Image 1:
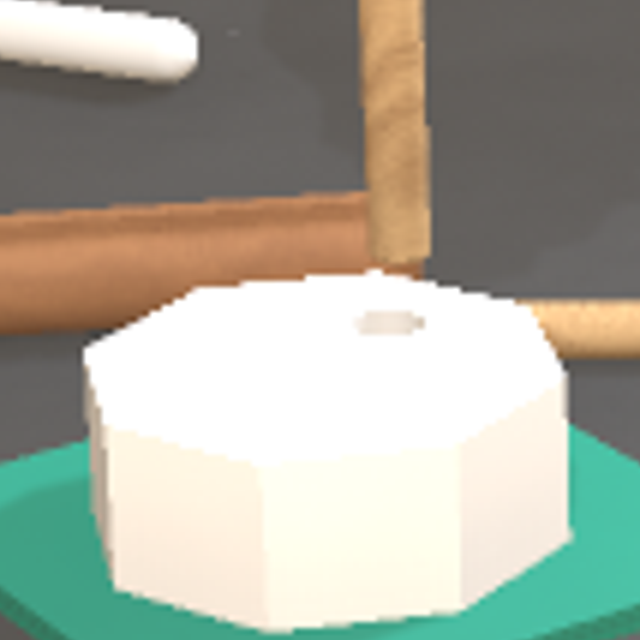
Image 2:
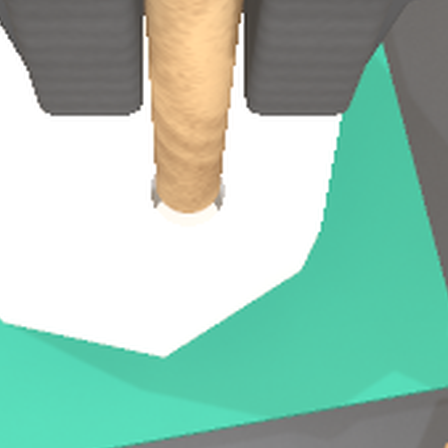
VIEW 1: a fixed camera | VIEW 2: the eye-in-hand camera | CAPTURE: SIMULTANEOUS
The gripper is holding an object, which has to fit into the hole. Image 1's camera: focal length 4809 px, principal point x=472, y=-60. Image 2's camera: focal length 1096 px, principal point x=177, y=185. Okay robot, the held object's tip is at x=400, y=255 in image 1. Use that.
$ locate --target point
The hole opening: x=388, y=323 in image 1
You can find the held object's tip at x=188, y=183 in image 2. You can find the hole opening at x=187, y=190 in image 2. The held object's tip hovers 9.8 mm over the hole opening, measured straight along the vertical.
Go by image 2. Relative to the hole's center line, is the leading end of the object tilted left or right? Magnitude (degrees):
0.0°

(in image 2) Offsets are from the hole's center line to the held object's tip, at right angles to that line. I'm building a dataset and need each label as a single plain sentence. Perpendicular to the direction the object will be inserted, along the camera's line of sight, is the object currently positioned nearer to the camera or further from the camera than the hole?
It is positioned nearer to the camera.

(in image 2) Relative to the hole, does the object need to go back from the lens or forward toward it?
Back from the lens, 2 mm.

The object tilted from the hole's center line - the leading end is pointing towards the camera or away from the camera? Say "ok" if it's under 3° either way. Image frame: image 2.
ok

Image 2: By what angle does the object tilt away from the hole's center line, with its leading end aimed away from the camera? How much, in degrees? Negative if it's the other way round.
0.0
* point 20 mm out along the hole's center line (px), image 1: x=382, y=188
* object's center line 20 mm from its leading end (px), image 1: x=394, y=119
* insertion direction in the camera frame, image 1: [0.03, 0.95, 0.30]
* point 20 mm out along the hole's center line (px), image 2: x=189, y=142
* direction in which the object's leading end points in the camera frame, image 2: [0.00, 0.31, 0.95]
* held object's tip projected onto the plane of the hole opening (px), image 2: x=187, y=205
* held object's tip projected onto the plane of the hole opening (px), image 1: x=402, y=320
